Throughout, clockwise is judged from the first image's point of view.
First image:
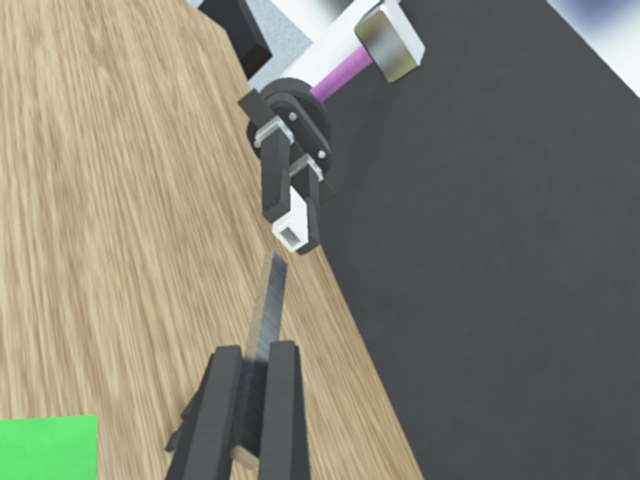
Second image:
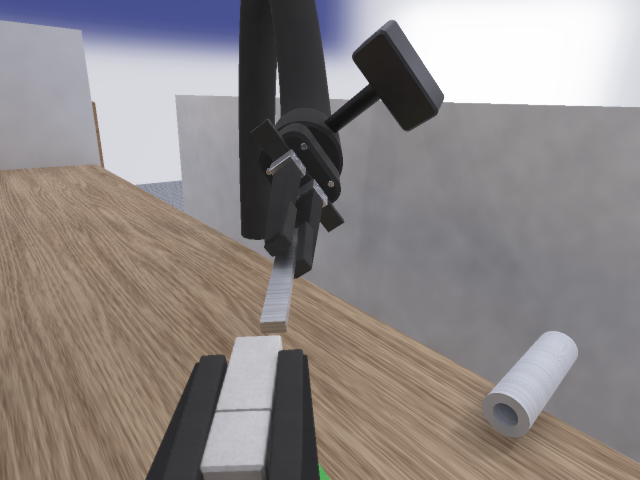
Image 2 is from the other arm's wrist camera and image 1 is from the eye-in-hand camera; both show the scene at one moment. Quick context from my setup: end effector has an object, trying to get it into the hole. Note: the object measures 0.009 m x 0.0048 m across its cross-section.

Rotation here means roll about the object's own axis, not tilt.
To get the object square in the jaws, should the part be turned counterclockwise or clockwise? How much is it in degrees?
clockwise, 31°
